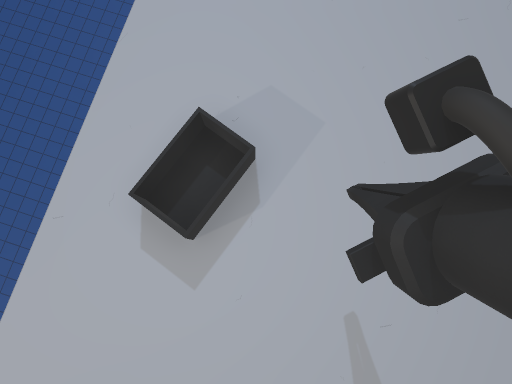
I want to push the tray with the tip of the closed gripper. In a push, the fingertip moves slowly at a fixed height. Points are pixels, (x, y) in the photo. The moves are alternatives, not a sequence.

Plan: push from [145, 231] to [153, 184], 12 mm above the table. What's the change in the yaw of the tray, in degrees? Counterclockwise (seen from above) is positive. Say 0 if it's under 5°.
-17

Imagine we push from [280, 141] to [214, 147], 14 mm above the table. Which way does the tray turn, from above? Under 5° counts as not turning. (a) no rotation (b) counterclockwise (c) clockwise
b

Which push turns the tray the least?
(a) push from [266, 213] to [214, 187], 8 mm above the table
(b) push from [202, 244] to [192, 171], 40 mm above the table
(a)

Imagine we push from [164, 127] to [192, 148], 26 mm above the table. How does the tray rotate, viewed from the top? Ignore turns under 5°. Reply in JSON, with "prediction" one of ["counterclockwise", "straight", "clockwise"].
{"prediction": "clockwise"}

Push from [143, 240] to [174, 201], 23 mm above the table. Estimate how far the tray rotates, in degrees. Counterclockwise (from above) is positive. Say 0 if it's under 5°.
0

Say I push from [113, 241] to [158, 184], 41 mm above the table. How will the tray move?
It slides, and turns clockwise by about 10° (seen from above).

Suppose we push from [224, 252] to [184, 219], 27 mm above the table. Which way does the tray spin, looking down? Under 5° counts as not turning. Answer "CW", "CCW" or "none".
CW

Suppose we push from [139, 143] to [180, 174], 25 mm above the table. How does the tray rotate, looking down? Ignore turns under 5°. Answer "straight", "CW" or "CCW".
CCW

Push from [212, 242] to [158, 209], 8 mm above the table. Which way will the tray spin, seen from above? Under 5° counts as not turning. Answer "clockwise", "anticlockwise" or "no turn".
clockwise

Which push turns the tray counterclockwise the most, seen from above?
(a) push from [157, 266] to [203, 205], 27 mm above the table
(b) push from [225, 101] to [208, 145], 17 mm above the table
(a)
